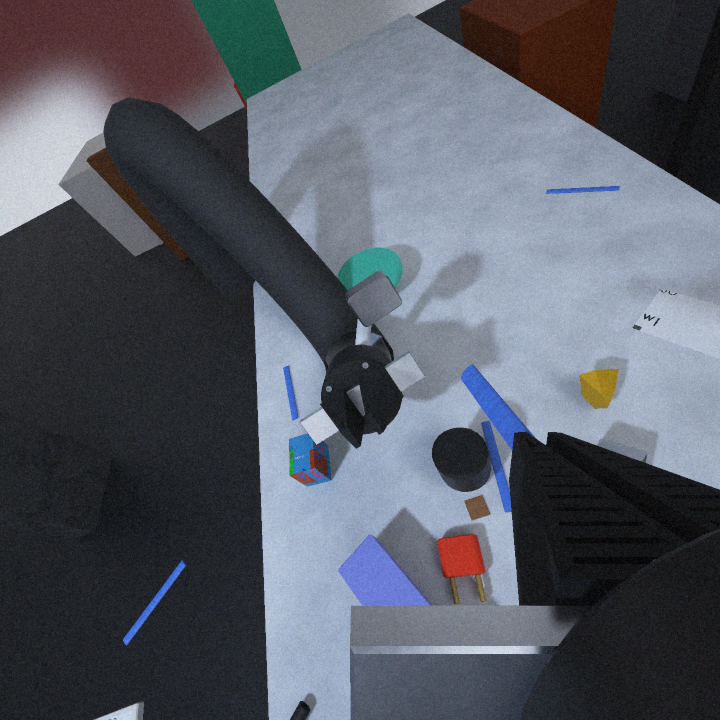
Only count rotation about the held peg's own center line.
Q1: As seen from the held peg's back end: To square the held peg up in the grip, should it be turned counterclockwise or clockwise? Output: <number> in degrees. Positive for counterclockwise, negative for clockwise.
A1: 32
